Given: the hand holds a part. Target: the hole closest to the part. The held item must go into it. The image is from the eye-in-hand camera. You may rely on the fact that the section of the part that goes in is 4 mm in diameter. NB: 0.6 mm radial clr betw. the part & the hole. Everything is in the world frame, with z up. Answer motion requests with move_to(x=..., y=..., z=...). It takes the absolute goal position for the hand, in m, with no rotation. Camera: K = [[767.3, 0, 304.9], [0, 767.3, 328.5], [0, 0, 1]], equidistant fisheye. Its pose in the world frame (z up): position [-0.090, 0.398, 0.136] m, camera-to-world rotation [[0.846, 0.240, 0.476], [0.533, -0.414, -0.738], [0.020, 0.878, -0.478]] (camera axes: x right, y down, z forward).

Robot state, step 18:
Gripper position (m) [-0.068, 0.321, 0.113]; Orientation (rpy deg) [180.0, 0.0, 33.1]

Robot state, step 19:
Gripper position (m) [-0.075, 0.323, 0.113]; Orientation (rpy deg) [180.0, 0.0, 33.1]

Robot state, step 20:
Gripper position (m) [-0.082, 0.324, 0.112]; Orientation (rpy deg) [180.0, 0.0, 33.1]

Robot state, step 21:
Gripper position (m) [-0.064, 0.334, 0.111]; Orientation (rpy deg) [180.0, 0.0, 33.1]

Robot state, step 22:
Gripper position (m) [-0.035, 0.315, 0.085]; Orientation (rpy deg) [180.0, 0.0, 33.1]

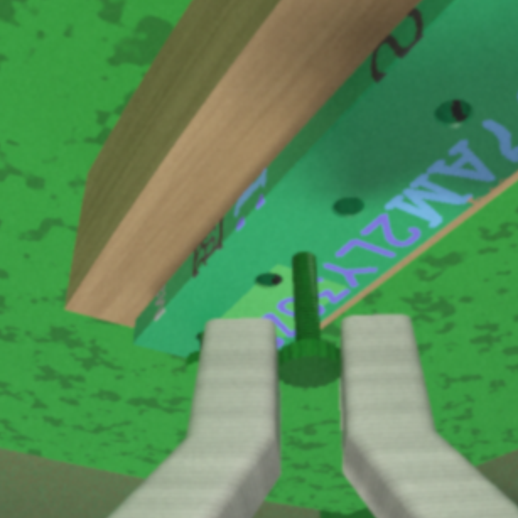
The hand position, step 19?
[-0.075, 0.323, 0.113]

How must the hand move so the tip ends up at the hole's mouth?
move_to(x=-0.026, y=0.316, z=0.072)
